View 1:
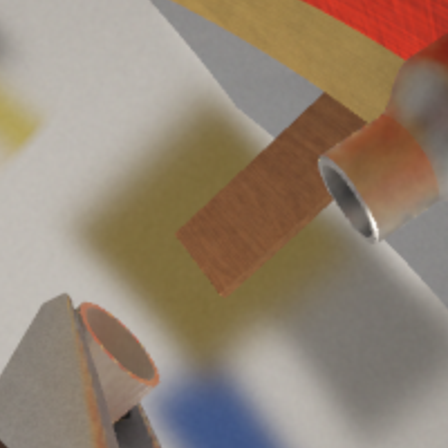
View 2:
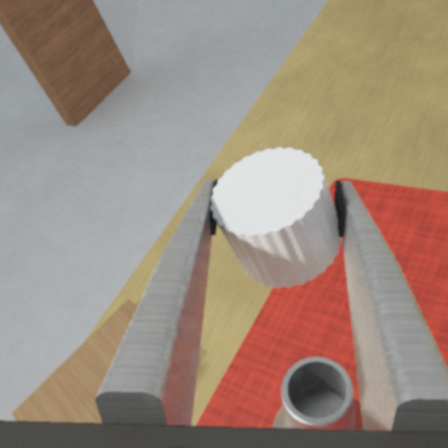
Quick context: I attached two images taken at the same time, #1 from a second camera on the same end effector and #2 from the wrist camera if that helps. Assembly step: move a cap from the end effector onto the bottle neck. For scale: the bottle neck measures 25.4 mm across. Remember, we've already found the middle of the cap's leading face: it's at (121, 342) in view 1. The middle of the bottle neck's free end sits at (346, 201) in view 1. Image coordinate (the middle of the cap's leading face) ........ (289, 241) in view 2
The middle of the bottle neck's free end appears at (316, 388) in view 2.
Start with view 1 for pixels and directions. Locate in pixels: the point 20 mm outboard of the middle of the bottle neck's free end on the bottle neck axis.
(281, 244)
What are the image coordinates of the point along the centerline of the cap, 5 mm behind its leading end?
(108, 354)
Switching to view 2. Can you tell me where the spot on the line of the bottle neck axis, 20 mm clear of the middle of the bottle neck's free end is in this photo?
(312, 356)
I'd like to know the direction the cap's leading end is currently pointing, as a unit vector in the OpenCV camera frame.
[0.31, 0.72, 0.62]
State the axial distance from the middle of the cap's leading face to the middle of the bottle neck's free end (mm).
69.3 mm
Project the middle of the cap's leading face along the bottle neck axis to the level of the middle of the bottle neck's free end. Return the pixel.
(308, 374)
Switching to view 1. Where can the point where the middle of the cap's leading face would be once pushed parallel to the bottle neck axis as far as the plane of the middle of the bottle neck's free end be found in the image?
(340, 201)
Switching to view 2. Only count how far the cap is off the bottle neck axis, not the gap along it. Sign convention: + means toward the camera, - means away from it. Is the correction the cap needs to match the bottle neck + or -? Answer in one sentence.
The correction is +.
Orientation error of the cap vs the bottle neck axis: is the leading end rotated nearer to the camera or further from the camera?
further
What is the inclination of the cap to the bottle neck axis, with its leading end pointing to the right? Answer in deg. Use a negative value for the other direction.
+10
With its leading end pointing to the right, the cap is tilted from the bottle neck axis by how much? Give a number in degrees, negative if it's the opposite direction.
+10
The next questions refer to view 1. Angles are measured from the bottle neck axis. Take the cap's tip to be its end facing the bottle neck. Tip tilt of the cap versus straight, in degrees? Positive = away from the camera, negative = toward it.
-2°
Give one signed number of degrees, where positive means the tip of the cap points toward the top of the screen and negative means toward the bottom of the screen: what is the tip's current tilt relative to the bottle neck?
11
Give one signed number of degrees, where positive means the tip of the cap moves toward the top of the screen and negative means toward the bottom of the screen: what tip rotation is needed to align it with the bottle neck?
-11
